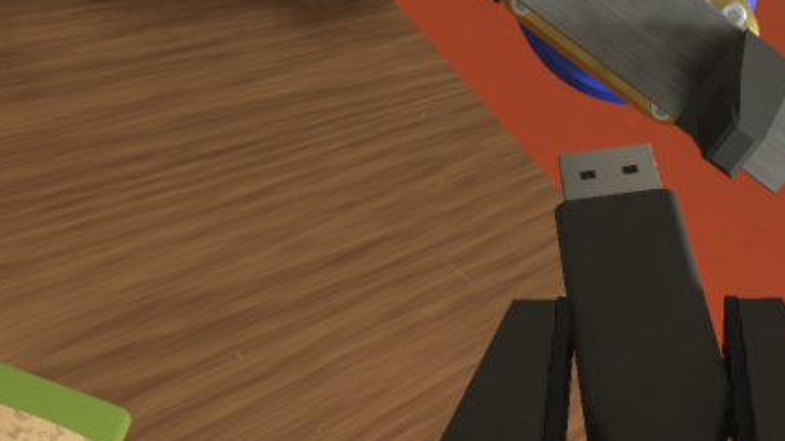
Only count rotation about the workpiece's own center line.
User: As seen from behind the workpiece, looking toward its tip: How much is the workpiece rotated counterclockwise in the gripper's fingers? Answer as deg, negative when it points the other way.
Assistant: 3.1
